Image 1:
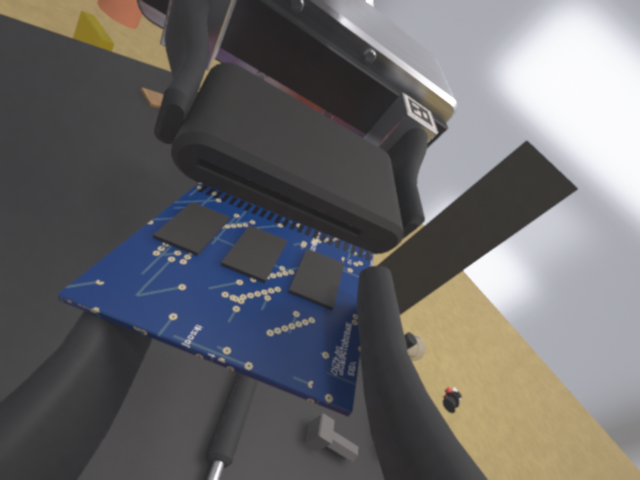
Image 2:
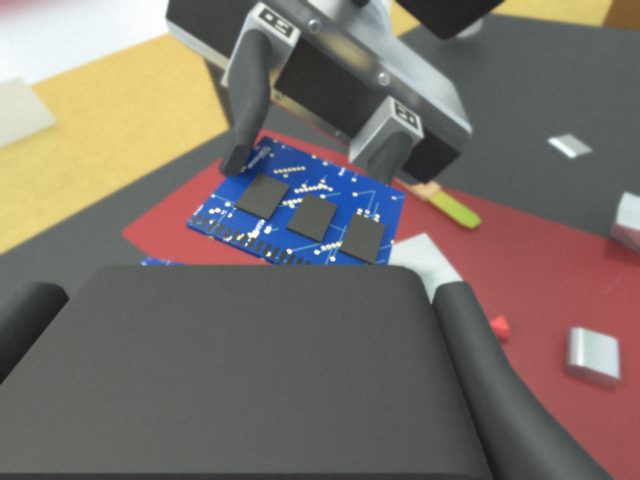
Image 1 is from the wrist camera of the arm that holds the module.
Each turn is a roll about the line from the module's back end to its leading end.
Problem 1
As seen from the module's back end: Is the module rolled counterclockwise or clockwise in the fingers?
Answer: Clockwise
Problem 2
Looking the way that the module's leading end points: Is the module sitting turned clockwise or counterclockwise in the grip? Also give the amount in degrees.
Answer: Clockwise, 19°
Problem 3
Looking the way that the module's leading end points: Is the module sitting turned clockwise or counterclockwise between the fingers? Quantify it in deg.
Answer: Clockwise, 19°
